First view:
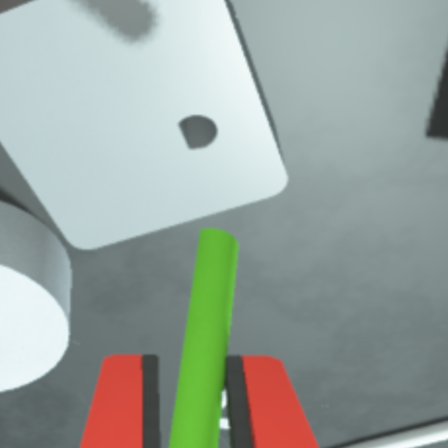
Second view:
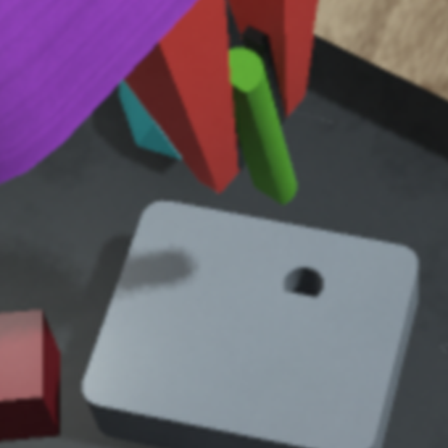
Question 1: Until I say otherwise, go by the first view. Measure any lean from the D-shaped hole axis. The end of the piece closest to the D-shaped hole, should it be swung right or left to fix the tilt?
It should be swung left.

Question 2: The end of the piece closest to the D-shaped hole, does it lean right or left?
It leans right.

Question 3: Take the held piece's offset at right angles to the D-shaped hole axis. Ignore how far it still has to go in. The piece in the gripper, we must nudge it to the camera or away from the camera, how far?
Away from the camera, 3.9 mm.

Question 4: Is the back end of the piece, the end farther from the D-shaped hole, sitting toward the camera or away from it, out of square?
Away from it

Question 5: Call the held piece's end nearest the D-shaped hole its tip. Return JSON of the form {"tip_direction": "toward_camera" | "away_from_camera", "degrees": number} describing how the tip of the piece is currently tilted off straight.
{"tip_direction": "toward_camera", "degrees": 3}

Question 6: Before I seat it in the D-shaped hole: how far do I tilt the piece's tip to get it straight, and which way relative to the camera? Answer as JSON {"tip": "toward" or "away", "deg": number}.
{"tip": "away", "deg": 3}

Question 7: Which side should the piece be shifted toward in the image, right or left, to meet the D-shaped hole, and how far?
Left, 0.6 mm

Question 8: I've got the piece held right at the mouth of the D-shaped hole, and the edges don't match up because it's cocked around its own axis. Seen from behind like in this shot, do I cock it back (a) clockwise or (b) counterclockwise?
b

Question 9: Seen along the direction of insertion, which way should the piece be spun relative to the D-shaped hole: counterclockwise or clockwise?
It should be spun counterclockwise.
